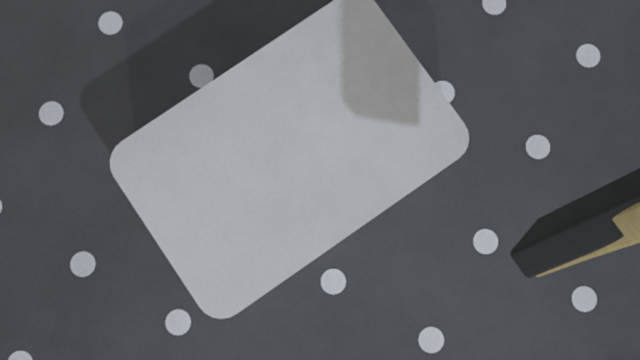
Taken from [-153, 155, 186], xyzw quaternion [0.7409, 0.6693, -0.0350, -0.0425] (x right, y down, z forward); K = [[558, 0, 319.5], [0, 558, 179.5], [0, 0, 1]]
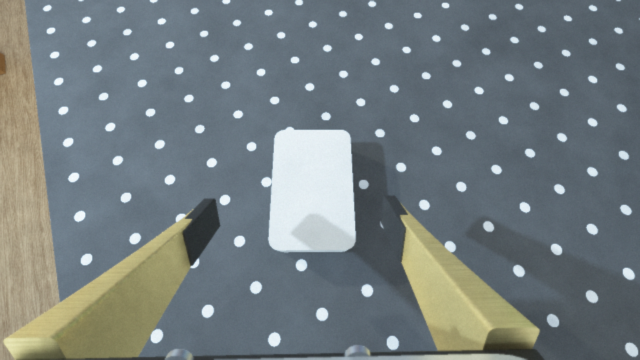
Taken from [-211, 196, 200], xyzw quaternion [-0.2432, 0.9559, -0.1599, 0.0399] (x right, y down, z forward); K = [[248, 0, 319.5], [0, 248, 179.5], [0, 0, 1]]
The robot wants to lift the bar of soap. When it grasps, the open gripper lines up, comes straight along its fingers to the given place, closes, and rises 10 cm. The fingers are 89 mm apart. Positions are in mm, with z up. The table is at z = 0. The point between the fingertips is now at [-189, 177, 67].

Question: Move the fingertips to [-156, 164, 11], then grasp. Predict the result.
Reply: A finger hits the bar of soap on the way in.
